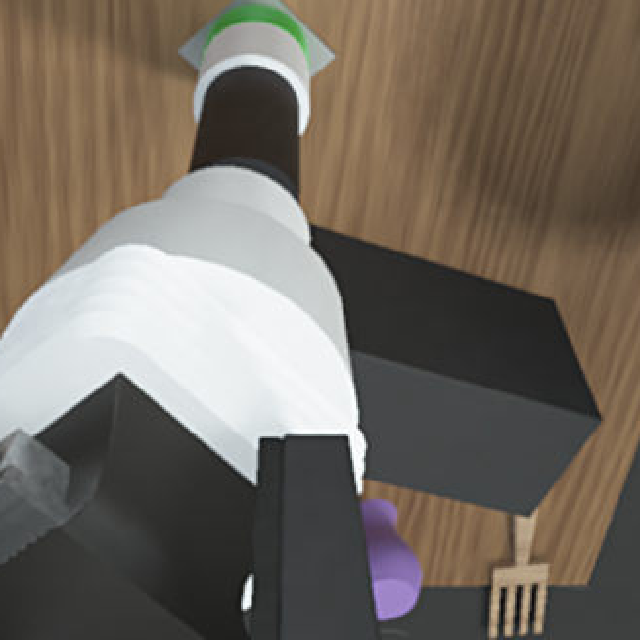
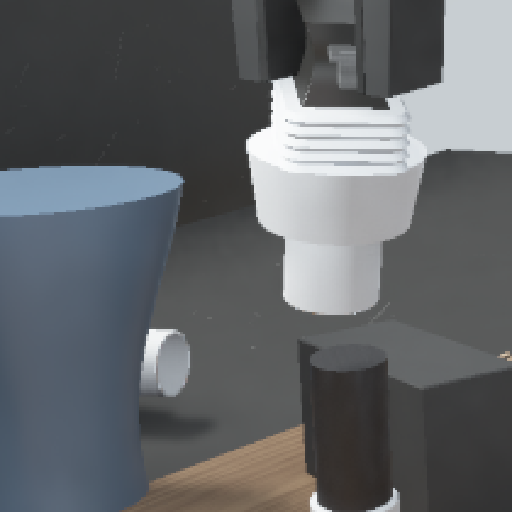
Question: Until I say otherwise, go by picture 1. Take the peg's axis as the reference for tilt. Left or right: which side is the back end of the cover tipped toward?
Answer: Left
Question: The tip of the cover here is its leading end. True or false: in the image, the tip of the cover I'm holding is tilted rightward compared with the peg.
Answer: True
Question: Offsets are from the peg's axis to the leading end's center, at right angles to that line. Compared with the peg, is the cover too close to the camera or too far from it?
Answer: Too close
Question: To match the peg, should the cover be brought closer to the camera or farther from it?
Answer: Farther
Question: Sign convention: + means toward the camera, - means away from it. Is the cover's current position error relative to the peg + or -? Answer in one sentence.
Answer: The error is +.
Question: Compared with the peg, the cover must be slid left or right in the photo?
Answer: Right
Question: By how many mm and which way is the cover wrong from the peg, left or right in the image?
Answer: 1.1 mm left
